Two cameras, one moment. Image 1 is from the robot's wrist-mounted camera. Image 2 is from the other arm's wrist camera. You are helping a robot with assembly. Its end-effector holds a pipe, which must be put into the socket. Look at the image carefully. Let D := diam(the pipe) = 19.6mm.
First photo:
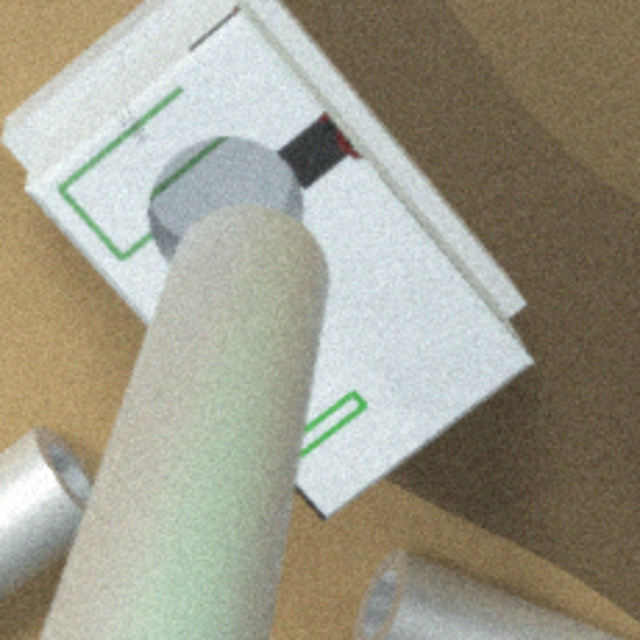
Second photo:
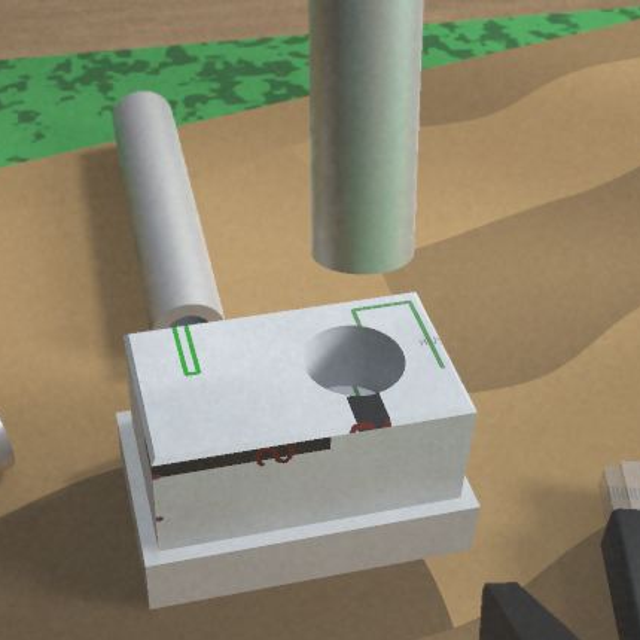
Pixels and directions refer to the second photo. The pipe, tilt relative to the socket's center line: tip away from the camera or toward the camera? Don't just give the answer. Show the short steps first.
Tip at (362, 251)
30 mm back along its center line: (364, 98)
If it were straight, that would be at (374, 114)
The difference has a component of 19.6 px away from the camera
At about 2.98 px/mm, that's 19.6 / 2.98 = 6.6 mm
Its rear end leans asin(6.6 / 30) = 13° that way, so its tip points toward the camera
Final answer: toward

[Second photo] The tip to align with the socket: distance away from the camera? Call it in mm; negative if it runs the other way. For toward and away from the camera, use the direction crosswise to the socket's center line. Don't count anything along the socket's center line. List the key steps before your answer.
The second photo: tip at (362, 251), socket at (353, 359)
The first photo: tip at (250, 276), socket at (226, 212)
Let g be the gap along the axis, d the offset away from the second photo's camera, and s the offset to the right in the second photo
s ≈ -0.2 mm
In the second photo it looks 20.6 mm out along the axis: 0.73 g + 0.68 d = 20.6
In the first photo it looks 1.2 mm across the axis (right is positive): -0.99 d - 0.13 s = 1.2
Solving: g = 29.3 mm, d = -1.2 mm
Final answer: 1.2

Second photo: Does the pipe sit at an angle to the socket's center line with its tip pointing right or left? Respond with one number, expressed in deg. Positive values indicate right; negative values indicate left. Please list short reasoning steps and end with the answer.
Tip at (362, 251)
30 mm back along its center line: (364, 98)
If it were straight, that would be at (374, 114)
The difference has a component of 11.5 px left
At about 5.72 px/mm, that's 11.5 / 5.72 = 2.0 mm
Its rear end leans asin(2.0 / 30) = 4° that way, so its tip points right
Final answer: 4
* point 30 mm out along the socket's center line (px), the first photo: (241, 280)
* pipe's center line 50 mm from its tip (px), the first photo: (194, 495)
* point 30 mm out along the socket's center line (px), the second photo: (363, 245)
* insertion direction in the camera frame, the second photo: [0.00, 0.73, 0.68]
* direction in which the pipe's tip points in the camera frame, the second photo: [0.04, 0.87, 0.50]
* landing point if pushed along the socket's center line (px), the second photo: (352, 363)
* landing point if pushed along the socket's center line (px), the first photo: (234, 210)
